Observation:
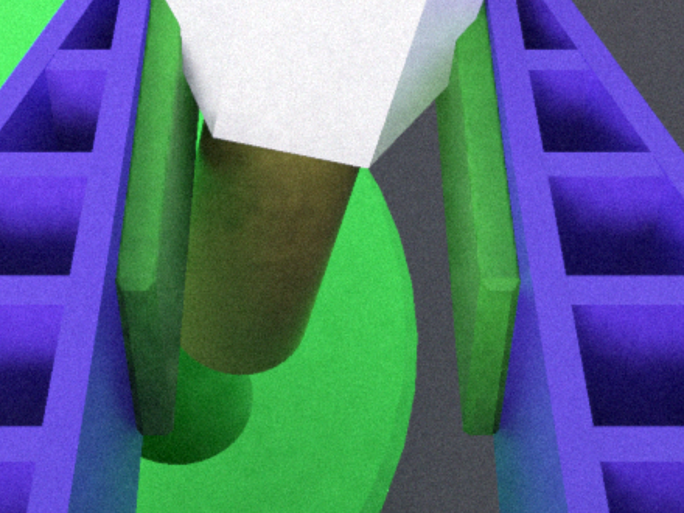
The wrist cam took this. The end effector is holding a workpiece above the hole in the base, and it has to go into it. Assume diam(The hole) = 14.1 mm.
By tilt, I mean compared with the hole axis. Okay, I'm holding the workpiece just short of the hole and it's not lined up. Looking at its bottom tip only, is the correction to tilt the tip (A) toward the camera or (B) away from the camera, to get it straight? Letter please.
A
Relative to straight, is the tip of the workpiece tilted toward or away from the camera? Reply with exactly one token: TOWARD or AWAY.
AWAY
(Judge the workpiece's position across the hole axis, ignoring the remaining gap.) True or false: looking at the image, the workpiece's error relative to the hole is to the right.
True
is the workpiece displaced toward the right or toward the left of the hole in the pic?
toward the right
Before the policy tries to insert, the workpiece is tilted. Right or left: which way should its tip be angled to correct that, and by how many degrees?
Right, 3 degrees
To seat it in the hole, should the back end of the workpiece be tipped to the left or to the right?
left
